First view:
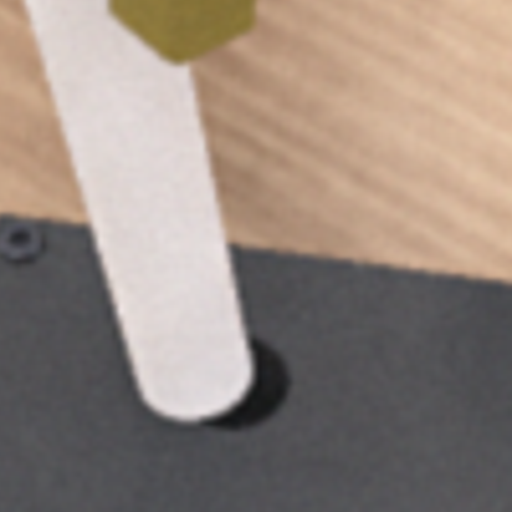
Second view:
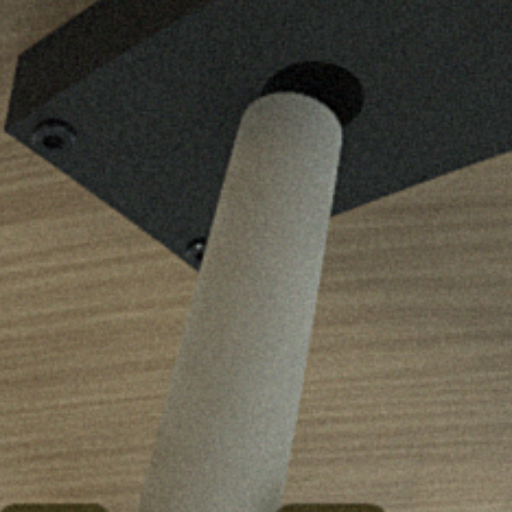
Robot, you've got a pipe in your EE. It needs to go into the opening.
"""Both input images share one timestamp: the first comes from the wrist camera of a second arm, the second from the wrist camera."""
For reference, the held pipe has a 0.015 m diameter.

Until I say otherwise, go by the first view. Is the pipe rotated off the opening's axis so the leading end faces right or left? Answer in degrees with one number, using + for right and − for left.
2

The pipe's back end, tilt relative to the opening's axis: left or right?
Left

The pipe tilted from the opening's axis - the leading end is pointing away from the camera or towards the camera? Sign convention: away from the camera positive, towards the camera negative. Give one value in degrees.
-12

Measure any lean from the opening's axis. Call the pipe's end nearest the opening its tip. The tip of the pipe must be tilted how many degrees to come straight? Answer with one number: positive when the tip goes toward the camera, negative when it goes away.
-12°
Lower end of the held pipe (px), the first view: [195, 376]
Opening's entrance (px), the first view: [235, 381]
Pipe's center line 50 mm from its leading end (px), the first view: [120, 78]
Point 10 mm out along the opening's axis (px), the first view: [229, 344]
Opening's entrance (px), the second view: [312, 99]
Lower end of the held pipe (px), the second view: [291, 132]
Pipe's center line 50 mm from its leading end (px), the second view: [230, 412]
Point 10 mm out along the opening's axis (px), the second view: [318, 146]
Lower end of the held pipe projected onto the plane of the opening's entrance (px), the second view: [289, 118]
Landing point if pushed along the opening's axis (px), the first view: [197, 386]

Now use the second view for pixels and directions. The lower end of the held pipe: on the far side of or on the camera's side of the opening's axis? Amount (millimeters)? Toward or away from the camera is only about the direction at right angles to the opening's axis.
Far side, 4 mm

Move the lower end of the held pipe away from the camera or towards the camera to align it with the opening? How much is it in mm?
Towards, 4 mm
